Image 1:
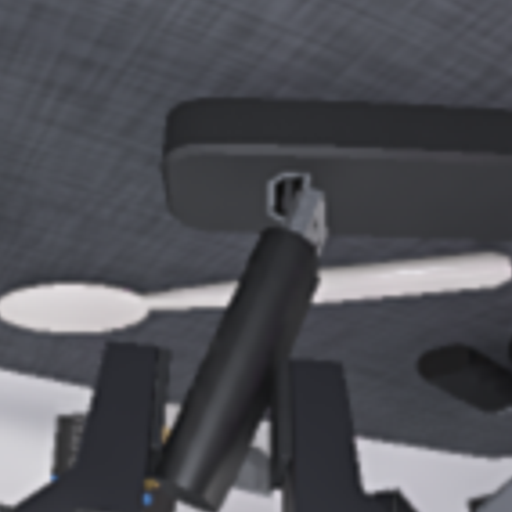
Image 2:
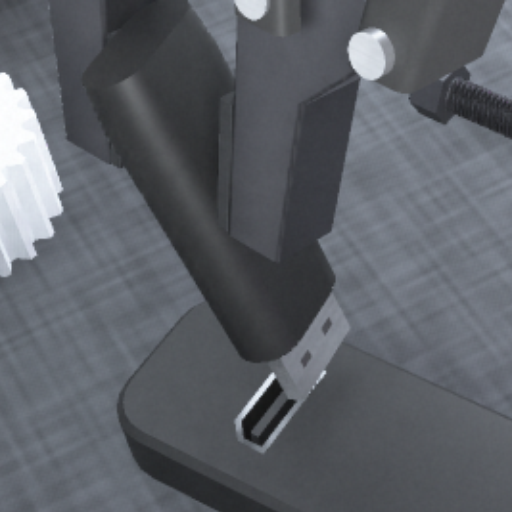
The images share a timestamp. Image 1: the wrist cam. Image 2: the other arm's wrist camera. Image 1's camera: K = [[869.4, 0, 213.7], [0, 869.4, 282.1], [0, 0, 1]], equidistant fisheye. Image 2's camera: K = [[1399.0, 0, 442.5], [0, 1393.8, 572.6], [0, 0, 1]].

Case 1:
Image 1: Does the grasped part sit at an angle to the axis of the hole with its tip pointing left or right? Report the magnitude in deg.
Right, 20.4°

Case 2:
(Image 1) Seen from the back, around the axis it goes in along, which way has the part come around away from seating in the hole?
Counterclockwise

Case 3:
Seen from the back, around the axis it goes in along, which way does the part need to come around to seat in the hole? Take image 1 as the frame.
Clockwise

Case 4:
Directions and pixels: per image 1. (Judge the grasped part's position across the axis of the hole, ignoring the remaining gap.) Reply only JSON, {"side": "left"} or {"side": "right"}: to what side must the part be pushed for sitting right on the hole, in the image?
{"side": "left"}

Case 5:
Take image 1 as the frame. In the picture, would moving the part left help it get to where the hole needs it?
Yes

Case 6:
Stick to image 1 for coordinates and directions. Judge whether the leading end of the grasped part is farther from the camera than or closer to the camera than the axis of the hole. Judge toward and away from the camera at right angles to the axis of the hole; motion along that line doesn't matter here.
Closer

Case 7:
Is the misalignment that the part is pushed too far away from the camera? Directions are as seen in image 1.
No
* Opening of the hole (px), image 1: (287, 198)
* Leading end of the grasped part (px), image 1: (312, 210)
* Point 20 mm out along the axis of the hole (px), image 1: (286, 305)
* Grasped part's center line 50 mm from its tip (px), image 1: (187, 493)
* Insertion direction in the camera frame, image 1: [0.05, -0.91, 0.42]
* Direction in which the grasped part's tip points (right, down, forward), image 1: [0.40, -0.84, 0.37]
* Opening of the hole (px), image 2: (275, 402)
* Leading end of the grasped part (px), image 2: (315, 363)
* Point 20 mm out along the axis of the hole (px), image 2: (255, 310)
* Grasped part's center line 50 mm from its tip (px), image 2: (138, 47)
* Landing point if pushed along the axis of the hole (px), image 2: (319, 386)
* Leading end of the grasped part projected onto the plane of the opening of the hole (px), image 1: (312, 182)
